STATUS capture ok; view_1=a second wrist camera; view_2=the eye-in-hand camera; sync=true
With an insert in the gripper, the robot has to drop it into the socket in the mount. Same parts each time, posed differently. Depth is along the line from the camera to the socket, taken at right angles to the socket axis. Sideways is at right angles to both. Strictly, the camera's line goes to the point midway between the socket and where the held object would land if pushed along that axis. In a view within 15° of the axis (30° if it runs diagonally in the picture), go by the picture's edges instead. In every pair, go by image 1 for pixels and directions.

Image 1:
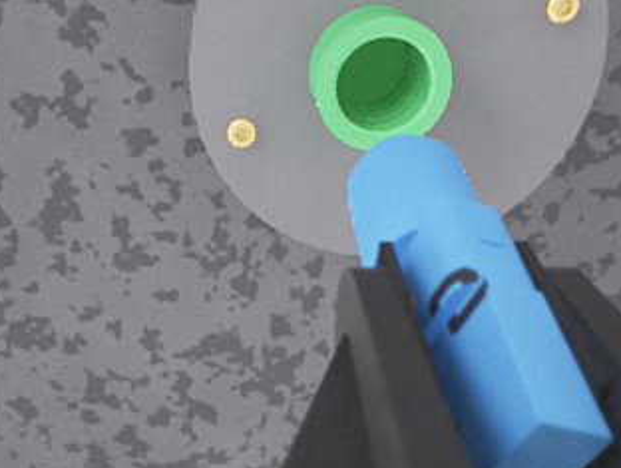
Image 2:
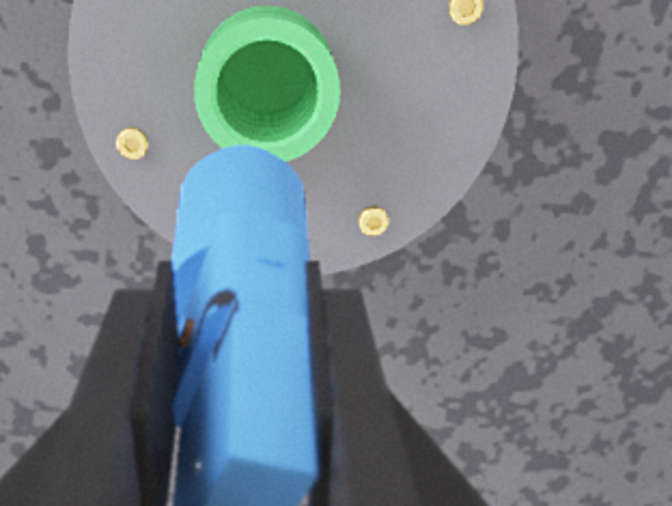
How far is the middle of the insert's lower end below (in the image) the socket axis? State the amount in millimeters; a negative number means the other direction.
4.4

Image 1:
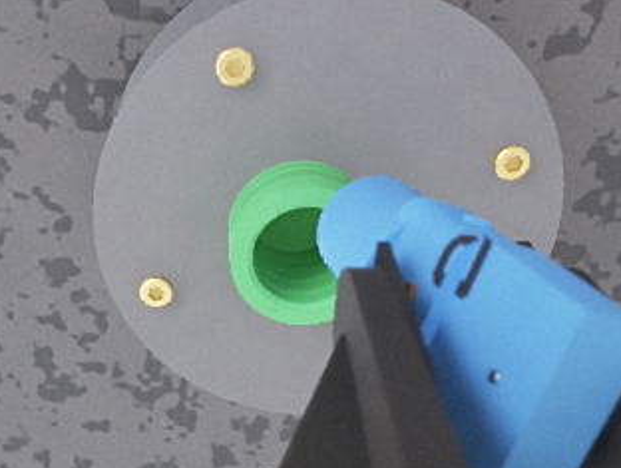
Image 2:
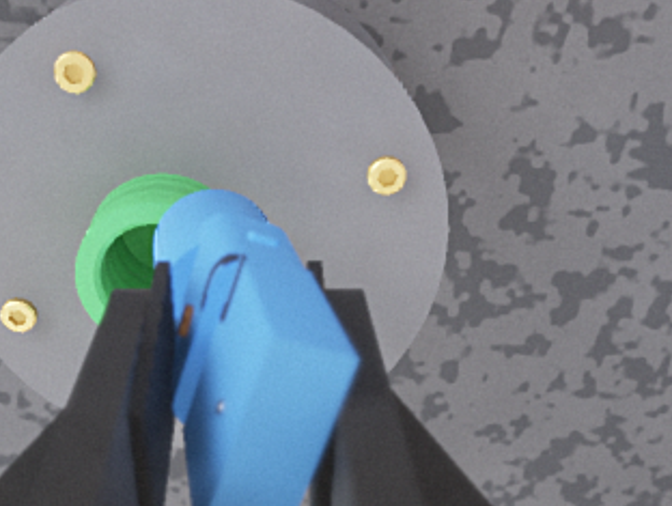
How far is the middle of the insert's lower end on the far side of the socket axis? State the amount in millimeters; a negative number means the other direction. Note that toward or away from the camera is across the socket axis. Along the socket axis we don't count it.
-3.5
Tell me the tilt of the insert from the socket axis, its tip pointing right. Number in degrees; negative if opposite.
-9.6
